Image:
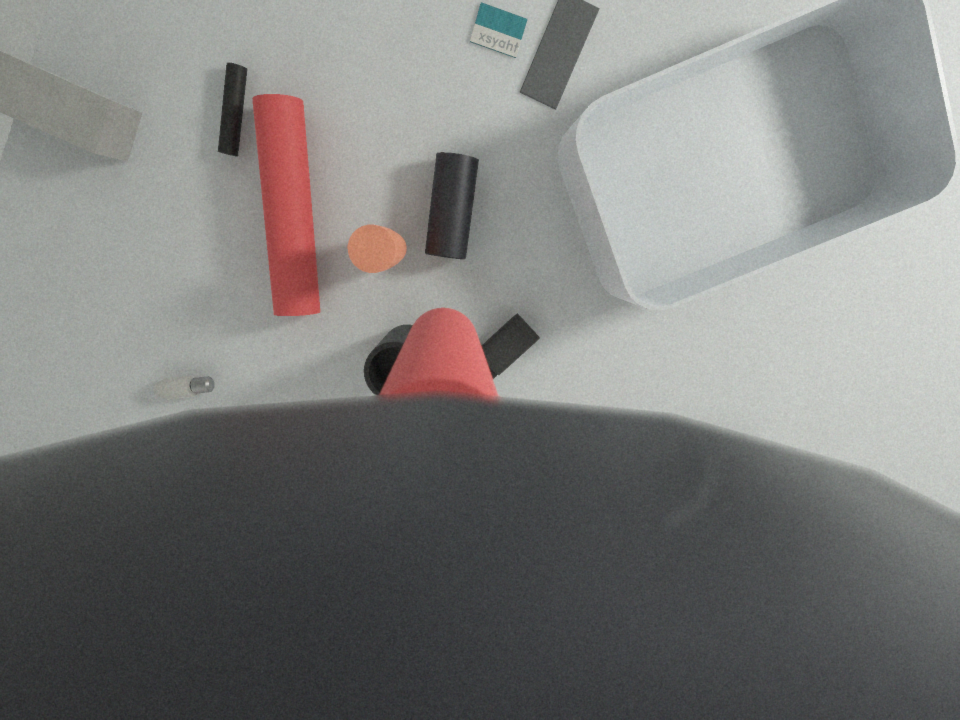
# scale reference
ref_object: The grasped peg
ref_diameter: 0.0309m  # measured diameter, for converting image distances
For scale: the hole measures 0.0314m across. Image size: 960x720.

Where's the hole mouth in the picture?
[394, 372]
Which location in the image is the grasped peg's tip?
[443, 342]
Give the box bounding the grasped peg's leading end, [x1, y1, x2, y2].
[408, 307, 477, 375]
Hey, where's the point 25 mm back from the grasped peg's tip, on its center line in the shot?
[442, 352]
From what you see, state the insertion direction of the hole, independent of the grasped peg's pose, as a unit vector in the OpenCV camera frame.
[-0.02, -0.21, 0.98]
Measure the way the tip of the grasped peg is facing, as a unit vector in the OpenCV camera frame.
[-0.06, -0.20, 0.98]
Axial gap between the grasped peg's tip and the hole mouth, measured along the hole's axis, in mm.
81.3 mm
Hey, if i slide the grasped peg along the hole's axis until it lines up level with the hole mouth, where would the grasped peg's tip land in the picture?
[449, 317]
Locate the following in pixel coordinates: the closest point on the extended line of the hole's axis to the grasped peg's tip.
[371, 413]
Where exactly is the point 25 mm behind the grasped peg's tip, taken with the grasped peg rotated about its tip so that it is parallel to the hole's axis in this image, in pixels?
[440, 353]
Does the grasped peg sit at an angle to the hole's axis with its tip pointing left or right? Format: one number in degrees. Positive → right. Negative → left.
-2.0
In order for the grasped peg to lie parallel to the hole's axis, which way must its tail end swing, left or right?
Left
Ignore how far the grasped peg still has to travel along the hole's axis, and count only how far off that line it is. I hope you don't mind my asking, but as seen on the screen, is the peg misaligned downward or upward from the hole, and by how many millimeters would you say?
Upward, 33.2 mm
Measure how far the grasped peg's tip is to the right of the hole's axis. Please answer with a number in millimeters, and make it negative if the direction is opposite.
33.3
